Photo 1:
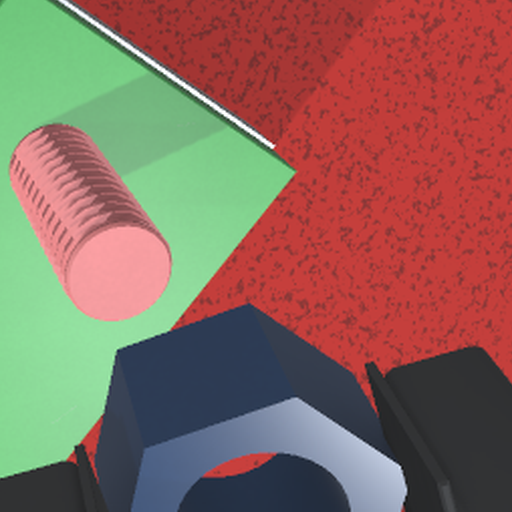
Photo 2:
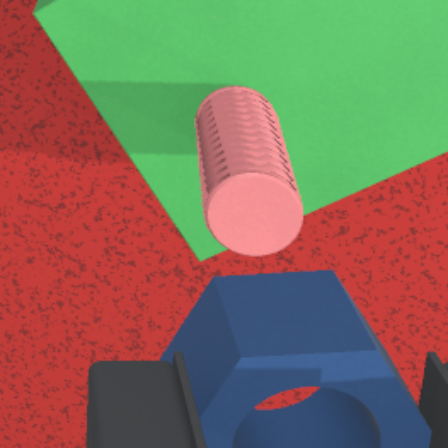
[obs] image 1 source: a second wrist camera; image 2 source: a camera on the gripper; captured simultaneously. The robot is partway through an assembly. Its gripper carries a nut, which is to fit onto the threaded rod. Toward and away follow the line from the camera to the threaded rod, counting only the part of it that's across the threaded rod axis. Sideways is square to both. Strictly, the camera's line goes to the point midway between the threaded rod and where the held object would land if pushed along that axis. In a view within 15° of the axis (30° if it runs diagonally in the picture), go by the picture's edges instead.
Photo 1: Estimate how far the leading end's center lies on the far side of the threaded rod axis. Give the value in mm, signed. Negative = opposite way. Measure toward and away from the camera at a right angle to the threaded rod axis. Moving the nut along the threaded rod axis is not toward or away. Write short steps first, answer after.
Photo 1: leading end at (220, 415), threaded rod at (120, 273)
Photo 2: leading end at (270, 356), threaded rod at (253, 216)
Let g be the gap along the axis, d the offset away from photo 1's camera, and s the offset to the right in photo 1
s ≈ 1.2 mm
In photo 1 it looks 17.5 mm out along the axis: 0.62 g + 0.78 d - 0.01 s = 17.5
In photo 2 it looks 17.0 mm out along the axis: 0.56 g - 0.83 d - 0.04 s = 17.0
Solving: g = 29.3 mm, d = -0.8 mm
So: -0.8
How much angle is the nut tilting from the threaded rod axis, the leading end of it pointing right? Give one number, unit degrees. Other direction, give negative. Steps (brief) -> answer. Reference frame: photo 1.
Leading end at (220, 415)
10 mm back along its center line: (250, 491)
If it were straight, that would be at (265, 486)
The difference has a component of 15.9 px left
At about 10.05 px/mm, that's 15.9 / 10.05 = 1.6 mm
Its back end leans asin(1.6 / 10) = 9° that way, so its leading end points right
So: 9
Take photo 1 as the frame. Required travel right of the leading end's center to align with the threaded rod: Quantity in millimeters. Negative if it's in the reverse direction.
-1.2
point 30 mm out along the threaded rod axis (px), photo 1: (217, 431)
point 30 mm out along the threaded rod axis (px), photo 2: (280, 355)
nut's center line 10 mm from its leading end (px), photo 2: (295, 421)
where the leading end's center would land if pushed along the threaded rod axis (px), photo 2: (246, 221)
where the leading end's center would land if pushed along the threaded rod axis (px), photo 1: (124, 264)
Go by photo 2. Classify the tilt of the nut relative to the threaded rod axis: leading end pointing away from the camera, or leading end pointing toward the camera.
toward
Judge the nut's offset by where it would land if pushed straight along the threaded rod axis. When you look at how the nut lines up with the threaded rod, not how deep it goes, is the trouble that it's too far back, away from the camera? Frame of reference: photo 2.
Yes
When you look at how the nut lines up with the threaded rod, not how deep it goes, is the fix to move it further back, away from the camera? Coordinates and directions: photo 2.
No
